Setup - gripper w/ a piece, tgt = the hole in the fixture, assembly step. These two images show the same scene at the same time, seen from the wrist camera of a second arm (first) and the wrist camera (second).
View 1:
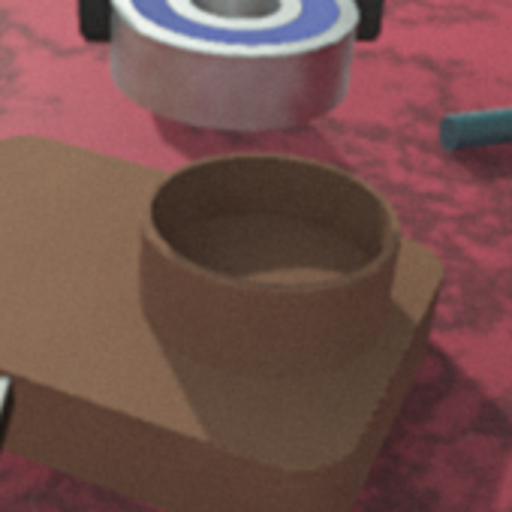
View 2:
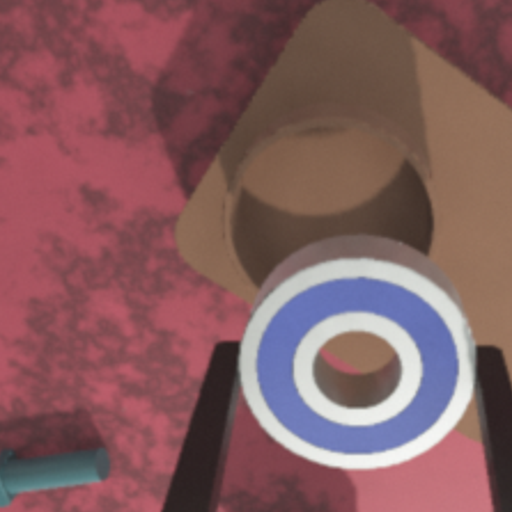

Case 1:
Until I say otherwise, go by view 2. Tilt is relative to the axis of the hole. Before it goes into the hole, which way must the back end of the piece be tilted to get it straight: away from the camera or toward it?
The back end must be tilted 2° away from the camera.
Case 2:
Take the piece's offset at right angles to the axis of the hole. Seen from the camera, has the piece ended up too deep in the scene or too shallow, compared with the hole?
Too deep
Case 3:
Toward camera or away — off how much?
15.2 mm away from the camera.
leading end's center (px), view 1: (230, 72)
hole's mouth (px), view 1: (271, 214)
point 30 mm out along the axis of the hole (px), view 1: (286, 57)
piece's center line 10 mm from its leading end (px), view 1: (234, 19)
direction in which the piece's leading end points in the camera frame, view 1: [-0.09, 0.79, 0.60]
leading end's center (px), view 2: (357, 337)
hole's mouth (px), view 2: (331, 228)
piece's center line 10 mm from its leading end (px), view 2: (357, 361)
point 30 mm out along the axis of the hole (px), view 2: (324, 284)
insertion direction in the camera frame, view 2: [0.03, -0.40, 0.91]
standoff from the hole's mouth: 20.5 mm
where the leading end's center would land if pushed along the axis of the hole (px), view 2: (358, 294)
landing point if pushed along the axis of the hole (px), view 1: (223, 172)
